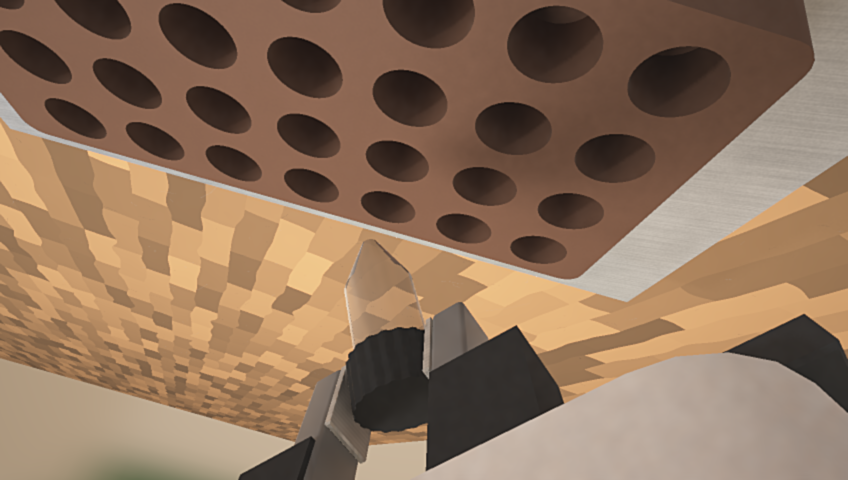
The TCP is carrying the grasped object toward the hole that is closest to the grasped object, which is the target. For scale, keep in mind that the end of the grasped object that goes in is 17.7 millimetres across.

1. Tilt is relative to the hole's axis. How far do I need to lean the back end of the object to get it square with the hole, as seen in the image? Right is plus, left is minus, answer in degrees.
-20°

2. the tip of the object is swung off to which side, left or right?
left

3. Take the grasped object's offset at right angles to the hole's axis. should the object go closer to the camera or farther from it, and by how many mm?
farther from the camera, 6.8 mm

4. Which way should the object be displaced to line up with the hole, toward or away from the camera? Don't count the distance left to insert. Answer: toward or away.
away

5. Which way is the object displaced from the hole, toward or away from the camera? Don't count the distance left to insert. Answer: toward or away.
toward

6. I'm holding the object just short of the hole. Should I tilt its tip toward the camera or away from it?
Toward the camera.

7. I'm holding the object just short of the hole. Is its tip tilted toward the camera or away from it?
Away from the camera.
